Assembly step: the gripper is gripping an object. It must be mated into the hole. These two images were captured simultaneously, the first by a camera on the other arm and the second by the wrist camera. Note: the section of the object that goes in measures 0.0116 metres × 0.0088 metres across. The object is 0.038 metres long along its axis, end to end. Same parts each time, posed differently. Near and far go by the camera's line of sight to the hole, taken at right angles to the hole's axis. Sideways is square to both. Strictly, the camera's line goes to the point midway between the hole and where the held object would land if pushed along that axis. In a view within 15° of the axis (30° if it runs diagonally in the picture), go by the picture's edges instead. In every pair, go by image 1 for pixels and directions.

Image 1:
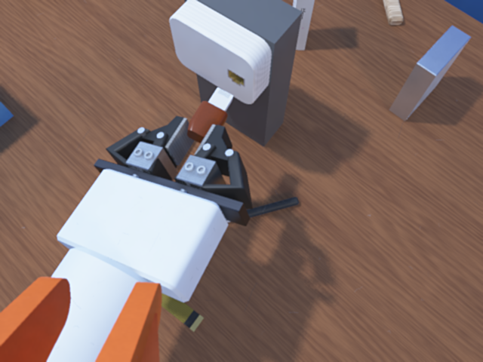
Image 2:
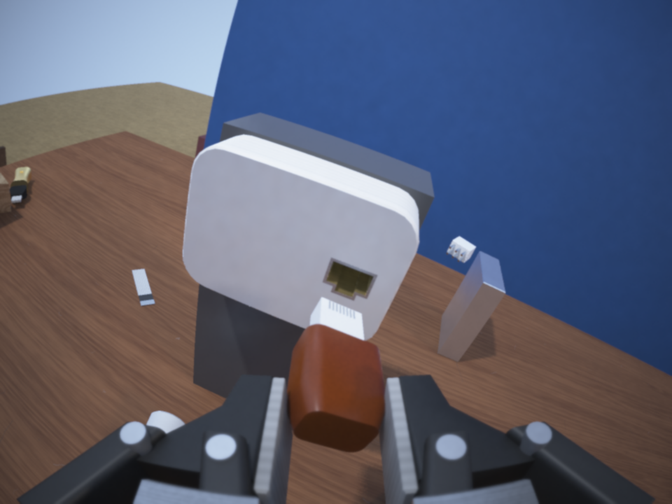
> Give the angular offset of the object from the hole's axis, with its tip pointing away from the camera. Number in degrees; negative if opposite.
9
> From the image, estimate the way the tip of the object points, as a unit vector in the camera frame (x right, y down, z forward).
[0.43, -0.80, 0.42]

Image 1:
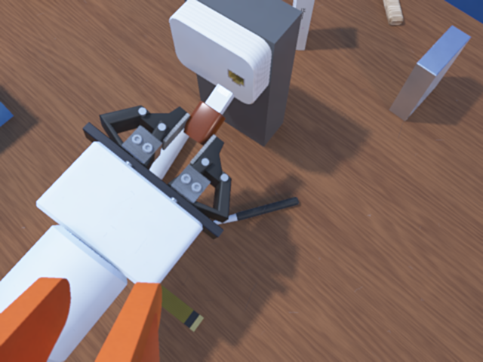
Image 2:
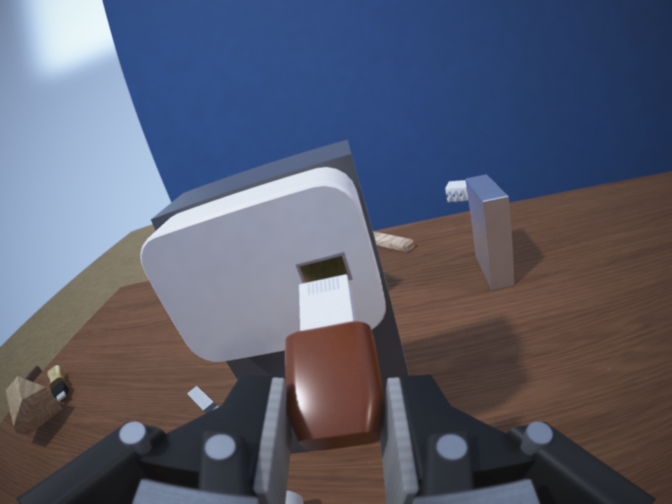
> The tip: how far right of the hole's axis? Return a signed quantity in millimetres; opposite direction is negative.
0.5
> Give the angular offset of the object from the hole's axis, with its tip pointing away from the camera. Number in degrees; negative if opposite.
-19
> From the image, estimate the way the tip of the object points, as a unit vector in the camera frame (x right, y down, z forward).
[0.56, -0.83, -0.03]

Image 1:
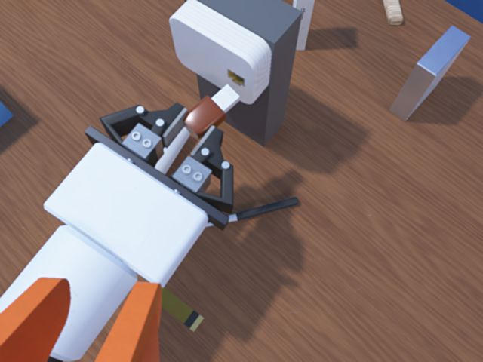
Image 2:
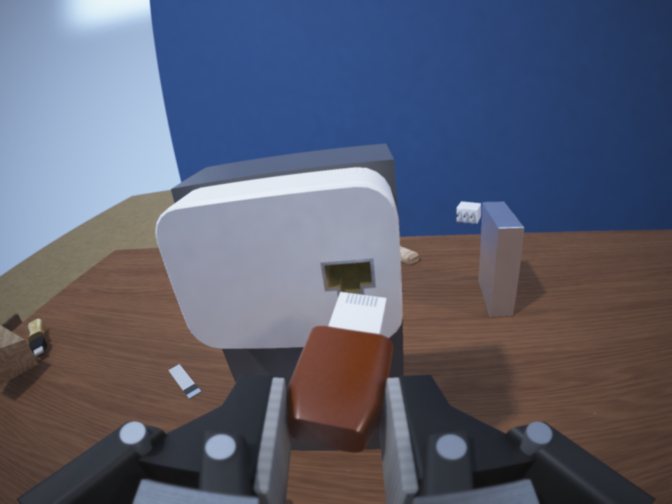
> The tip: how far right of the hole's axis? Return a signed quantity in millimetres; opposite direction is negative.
5.0
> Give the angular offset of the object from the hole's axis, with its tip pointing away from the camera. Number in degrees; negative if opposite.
-11
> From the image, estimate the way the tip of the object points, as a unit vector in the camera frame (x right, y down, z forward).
[0.73, -0.67, 0.15]

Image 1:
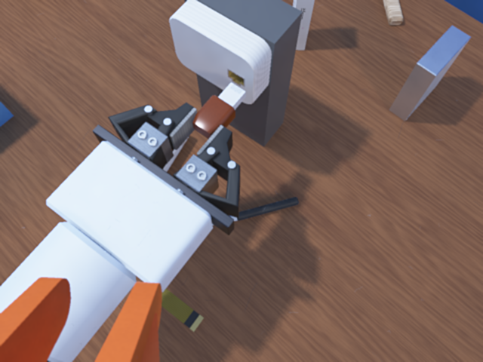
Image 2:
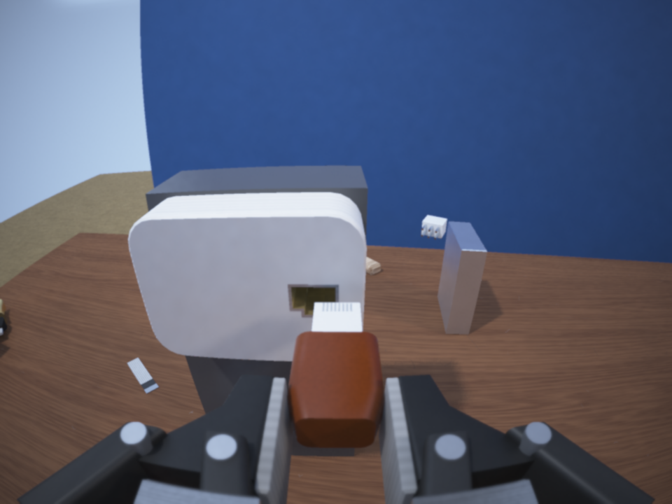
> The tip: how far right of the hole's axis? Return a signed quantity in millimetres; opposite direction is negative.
6.2
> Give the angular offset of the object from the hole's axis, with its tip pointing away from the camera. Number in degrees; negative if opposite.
-1
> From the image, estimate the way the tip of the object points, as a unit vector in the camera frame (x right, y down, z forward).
[0.60, -0.75, 0.29]

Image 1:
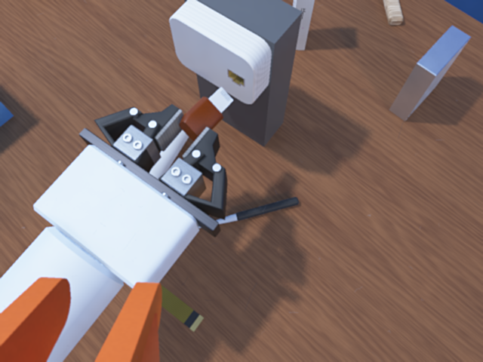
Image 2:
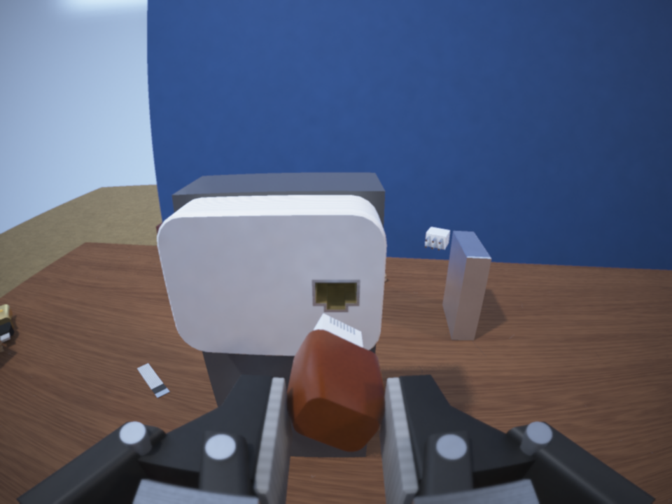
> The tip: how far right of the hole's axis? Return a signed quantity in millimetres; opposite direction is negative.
2.2
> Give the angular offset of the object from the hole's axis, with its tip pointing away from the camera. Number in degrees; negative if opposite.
8
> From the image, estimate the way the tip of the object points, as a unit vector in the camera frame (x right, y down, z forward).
[0.58, -0.68, 0.44]
